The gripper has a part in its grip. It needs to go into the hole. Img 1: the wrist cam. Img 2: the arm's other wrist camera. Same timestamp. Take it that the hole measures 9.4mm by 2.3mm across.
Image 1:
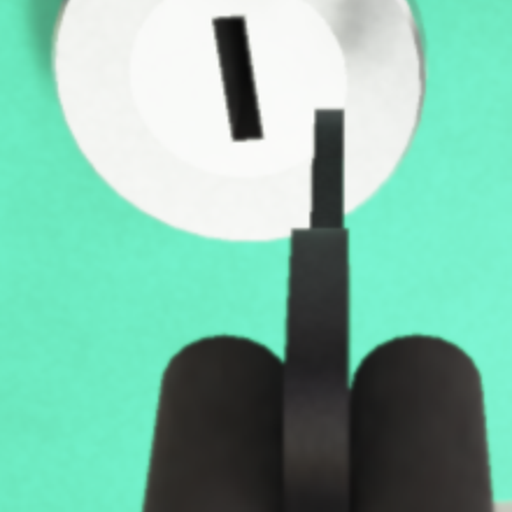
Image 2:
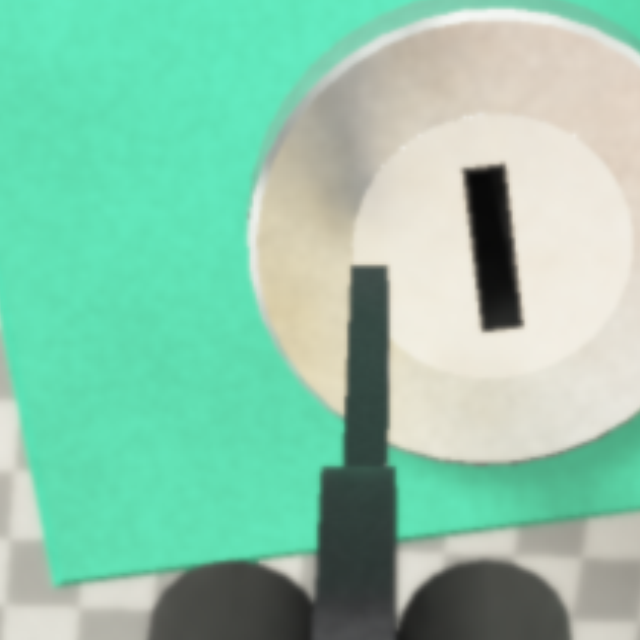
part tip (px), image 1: (329, 126)
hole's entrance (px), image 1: (238, 79)
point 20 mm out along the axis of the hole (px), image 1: (207, 211)
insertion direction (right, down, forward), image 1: [0.00, -0.52, 0.85]
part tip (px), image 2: (371, 323)
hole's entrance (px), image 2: (493, 248)
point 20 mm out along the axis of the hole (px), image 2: (525, 403)
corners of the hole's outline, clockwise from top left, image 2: (461, 168), (505, 162), (524, 327), (481, 332)
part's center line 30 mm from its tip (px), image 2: (363, 618)
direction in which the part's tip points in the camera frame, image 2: [-0.05, -0.50, 0.86]
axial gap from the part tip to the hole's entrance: 0.9 cm
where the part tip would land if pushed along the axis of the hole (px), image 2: (364, 260)
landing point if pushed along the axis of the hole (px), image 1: (337, 74)
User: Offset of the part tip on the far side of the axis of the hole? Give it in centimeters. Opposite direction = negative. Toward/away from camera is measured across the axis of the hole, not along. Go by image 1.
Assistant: -0.2
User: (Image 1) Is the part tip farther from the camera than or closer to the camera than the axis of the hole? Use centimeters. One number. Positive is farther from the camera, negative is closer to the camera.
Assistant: -0.2
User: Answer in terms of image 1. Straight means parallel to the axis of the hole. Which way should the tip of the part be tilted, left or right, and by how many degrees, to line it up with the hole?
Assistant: Right, 2.5 degrees
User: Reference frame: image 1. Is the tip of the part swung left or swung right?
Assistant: It's swung left.
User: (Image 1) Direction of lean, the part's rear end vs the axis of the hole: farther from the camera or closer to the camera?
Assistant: closer
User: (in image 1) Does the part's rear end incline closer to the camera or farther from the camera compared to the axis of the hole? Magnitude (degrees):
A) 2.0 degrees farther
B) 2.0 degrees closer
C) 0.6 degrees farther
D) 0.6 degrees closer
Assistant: B
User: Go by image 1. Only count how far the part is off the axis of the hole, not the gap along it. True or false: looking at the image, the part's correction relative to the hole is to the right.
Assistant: False
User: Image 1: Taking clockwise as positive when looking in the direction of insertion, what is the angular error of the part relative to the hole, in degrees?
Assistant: 6.7°
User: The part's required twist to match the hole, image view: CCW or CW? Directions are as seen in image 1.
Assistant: CCW
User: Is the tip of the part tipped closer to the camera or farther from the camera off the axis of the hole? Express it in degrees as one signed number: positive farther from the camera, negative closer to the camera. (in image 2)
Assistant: -1.1
